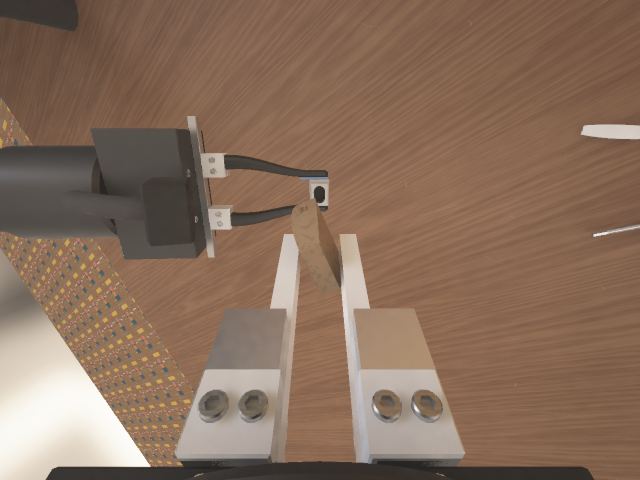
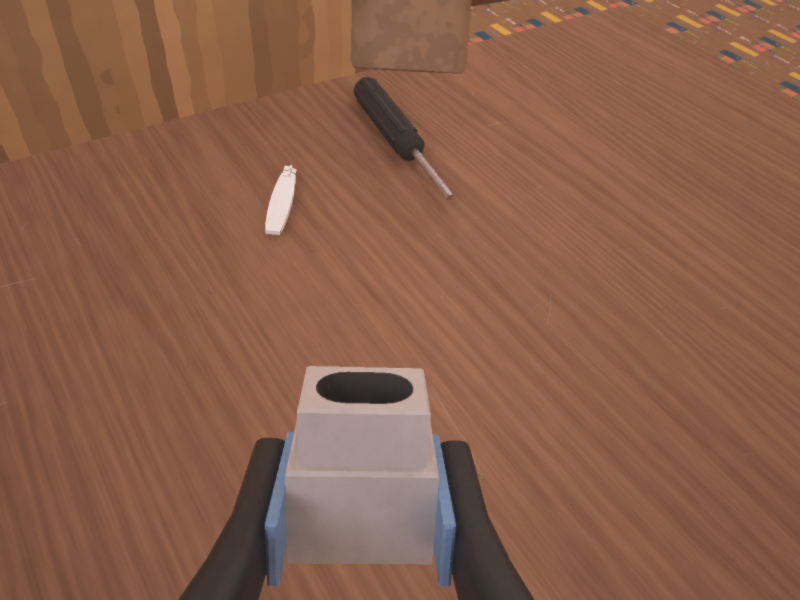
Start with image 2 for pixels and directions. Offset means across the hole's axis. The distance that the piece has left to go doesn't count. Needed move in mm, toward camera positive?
-2.8 mm
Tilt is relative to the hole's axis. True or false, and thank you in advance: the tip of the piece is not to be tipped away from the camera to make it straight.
False
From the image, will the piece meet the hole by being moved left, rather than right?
Yes
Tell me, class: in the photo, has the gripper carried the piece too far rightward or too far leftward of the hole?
It has carried it too far rightward.
